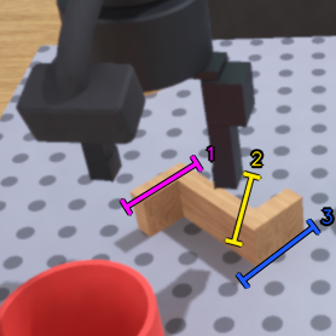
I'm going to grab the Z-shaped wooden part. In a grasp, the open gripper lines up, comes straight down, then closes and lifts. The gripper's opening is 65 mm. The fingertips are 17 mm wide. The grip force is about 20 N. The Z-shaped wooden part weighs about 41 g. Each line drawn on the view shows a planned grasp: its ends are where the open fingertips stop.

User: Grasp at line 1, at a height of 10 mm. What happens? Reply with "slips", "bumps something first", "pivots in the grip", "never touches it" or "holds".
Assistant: never touches it
